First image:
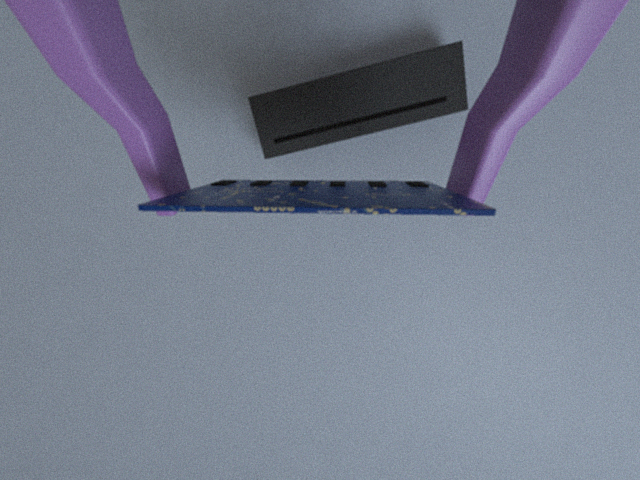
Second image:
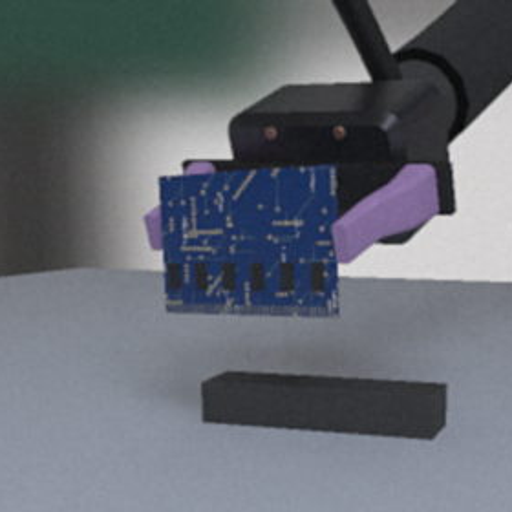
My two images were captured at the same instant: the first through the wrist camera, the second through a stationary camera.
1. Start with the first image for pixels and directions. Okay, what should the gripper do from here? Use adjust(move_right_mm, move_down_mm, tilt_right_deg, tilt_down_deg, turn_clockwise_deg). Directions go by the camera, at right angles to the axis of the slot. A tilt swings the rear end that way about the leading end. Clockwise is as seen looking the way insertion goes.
adjust(16.1, -26.4, 2, 0, -13)
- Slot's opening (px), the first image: [357, 120]
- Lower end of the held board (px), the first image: [323, 182]
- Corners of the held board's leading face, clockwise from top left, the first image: [228, 179], [422, 180], [421, 184], [228, 183]
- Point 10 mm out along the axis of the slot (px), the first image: [359, 118]
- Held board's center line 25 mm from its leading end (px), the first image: [319, 190]
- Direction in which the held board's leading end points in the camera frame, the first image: [0.06, -0.30, 0.95]
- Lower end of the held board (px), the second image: [248, 315]
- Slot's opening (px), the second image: [315, 384]
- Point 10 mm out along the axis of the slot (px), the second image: [315, 361]
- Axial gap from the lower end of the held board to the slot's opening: 31.5 mm
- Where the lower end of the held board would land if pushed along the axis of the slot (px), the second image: [249, 391]
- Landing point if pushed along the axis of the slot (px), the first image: [324, 175]
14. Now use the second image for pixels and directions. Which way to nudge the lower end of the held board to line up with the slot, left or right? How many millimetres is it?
27.7 mm right
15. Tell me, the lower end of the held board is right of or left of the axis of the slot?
Left
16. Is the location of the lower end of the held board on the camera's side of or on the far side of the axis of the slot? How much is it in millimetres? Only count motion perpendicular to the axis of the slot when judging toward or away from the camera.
13.6 mm to the camera's side
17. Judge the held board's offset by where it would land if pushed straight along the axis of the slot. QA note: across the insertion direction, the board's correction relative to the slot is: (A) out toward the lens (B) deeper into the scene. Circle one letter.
B
